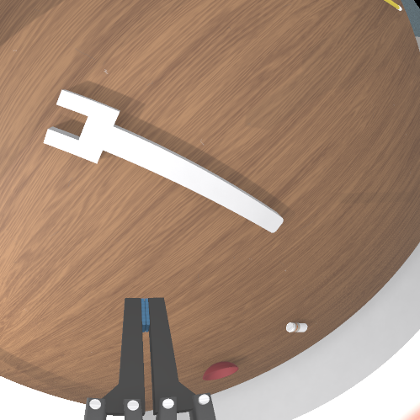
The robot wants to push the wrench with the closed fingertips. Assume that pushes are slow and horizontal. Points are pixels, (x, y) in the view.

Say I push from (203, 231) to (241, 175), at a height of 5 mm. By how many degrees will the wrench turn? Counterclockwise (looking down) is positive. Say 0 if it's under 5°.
17
